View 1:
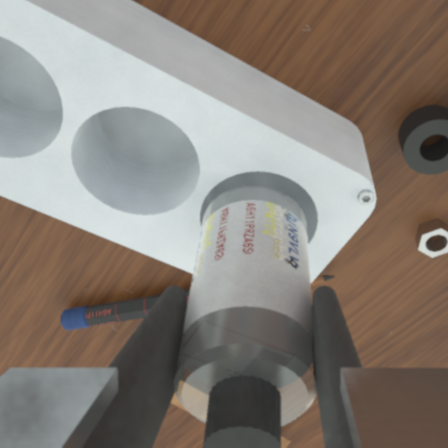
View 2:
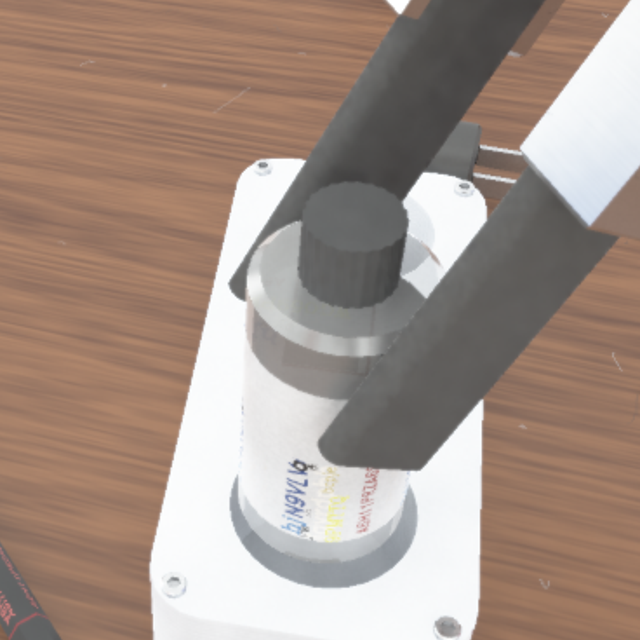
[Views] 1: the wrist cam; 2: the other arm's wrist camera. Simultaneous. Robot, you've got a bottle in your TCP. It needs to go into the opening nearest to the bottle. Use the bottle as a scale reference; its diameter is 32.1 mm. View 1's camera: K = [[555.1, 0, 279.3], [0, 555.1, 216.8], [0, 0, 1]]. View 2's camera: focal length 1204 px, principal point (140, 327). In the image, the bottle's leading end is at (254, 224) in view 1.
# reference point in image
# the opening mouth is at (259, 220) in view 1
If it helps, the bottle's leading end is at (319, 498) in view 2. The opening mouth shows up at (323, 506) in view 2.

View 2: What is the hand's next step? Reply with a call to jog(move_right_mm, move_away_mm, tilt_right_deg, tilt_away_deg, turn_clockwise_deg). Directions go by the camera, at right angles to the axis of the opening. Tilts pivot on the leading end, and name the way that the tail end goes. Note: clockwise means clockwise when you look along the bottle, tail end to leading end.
jog(0.9, -0.9, 0, 0, 0)
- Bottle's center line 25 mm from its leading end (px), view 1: (251, 280)
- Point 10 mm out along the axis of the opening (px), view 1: (258, 241)
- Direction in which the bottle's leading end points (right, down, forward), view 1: [0.00, -0.61, 0.79]
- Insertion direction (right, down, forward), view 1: [0.00, -0.61, 0.79]
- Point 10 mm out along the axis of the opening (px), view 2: (327, 476)
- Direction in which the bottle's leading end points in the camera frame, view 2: [0.03, 0.68, 0.73]
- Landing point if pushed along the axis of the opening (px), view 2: (318, 501)
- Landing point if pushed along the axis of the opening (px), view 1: (255, 221)
